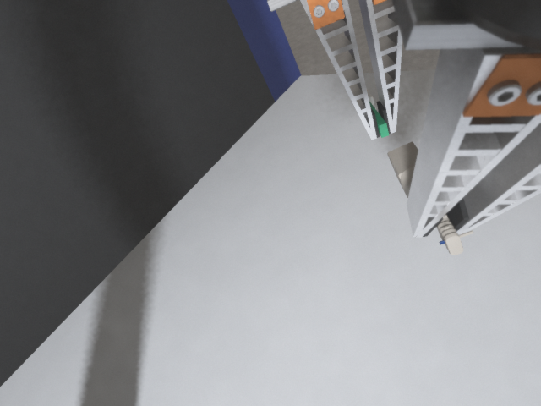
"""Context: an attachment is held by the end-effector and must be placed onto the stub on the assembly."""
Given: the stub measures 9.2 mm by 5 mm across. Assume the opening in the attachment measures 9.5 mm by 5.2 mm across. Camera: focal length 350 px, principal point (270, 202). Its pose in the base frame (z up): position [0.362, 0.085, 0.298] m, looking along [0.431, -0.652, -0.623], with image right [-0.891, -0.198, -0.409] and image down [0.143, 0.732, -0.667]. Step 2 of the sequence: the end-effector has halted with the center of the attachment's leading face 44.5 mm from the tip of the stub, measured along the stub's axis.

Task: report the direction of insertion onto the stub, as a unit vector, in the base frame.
[0.27, -0.95, -0.17]
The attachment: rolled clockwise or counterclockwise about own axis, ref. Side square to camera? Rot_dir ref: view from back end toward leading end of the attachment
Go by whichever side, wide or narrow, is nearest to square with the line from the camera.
clockwise
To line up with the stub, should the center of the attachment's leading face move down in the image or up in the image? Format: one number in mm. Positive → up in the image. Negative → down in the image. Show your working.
Leading end at (404, 160), stub at (384, 130)
Gap along the axis ≈ 44.5 mm
Pushed straight on, it lands at (384, 130)
Its miss has a component of 0.1 px up in the image
Scale that way ≈ 1.46 px/mm
Offset = 0.1 / 1.46 = 0.1 mm
Answer: -0.1
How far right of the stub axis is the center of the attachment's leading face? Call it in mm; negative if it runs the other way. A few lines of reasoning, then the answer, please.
Leading end at (404, 160), stub at (384, 130)
Gap along the axis ≈ 44.5 mm
Pushed straight on, it lands at (384, 130)
Its miss has a component of 0.0 px left
Scale that way ≈ 1.51 px/mm
Offset = 0.0 / 1.51 = 0.0 mm
Answer: 0.0
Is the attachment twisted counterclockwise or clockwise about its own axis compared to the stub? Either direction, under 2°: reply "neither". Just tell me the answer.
counterclockwise
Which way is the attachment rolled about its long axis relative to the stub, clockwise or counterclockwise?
counterclockwise
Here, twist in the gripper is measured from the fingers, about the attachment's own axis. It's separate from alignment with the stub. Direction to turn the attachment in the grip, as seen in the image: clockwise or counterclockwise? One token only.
clockwise
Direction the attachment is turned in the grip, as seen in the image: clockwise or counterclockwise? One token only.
counterclockwise
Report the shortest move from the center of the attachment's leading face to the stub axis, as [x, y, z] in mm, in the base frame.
[0.0, 0.0, -0.1]
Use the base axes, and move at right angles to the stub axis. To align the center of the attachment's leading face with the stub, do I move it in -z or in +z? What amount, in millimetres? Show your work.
Move right ≈ 0.0 mm, along [-0.89, -0.19, -0.41]
Move down in the image ≈ 0.1 mm, along [0.35, 0.26, -0.90]
z: 0.0 × -0.41 + 0.1 × -0.9 = -0.1 mm
Answer: -z, 0.1 mm
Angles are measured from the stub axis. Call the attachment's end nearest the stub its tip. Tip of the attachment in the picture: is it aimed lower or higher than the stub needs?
higher
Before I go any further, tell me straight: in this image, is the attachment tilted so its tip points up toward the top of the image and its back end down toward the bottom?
Yes
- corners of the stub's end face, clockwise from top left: (378, 125), (386, 123), (389, 135), (381, 137)
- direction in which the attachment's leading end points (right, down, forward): [0.03, -0.58, 0.81]
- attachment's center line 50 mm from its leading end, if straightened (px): (440, 210)
